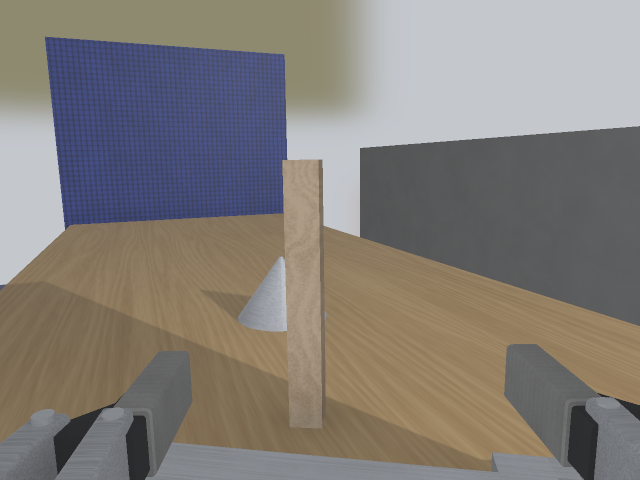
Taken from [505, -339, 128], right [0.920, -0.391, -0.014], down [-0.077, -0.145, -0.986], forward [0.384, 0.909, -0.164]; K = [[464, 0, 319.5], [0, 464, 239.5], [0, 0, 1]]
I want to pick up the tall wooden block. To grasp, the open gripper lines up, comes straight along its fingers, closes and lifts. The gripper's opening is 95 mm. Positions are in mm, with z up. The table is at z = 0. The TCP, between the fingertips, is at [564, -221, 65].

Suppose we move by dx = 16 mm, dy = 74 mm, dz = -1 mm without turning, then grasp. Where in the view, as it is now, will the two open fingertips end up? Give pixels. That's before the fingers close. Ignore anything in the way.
[205, 305] and [411, 301]

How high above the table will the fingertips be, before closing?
64 mm

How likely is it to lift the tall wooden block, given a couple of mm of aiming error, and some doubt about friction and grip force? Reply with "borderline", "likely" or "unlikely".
unlikely
